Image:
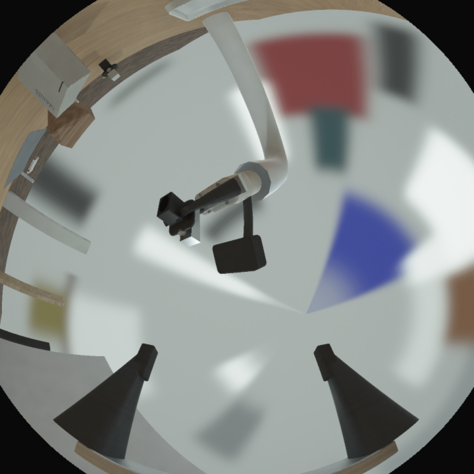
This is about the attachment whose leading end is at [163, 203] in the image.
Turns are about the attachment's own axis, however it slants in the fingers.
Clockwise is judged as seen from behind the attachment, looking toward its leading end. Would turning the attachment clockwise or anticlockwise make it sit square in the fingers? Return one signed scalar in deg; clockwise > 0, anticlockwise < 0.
-15
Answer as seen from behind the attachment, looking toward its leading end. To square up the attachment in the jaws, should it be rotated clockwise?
no
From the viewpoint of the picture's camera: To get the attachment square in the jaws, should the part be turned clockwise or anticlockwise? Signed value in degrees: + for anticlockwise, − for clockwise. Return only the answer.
-15
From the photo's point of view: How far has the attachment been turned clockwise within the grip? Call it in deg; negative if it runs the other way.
-15
